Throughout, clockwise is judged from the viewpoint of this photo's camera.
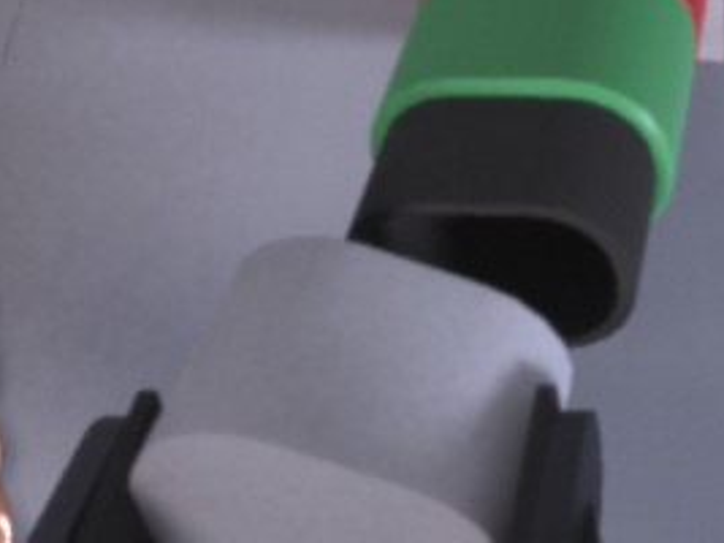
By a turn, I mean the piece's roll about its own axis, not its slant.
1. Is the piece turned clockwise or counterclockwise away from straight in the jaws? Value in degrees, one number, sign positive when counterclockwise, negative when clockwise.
-21

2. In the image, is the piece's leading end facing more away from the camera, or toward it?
Away

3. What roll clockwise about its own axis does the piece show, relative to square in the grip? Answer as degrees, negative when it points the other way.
21
